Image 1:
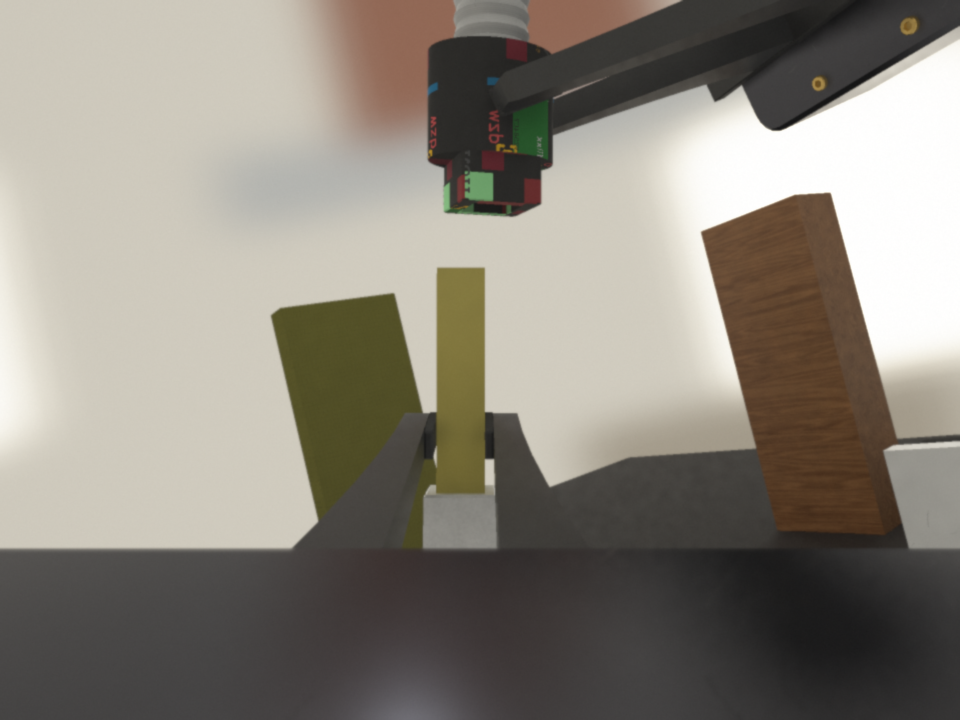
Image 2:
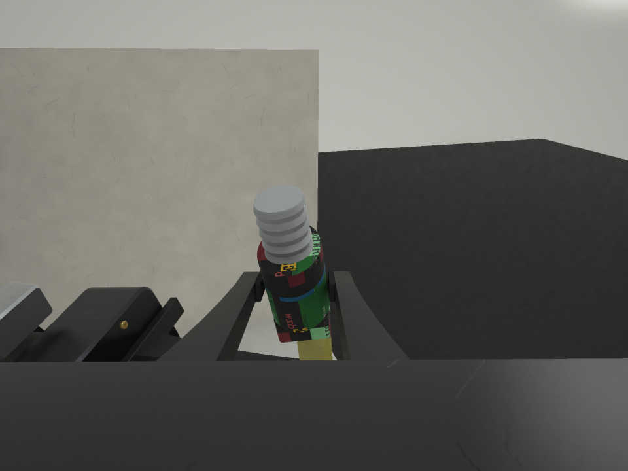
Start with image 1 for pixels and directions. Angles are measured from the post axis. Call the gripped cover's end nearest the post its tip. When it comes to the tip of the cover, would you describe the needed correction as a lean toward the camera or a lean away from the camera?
Toward

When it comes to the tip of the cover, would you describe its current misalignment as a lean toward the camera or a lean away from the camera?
Away

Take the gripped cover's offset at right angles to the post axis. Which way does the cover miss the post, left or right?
right

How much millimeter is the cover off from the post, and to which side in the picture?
7 mm to the right
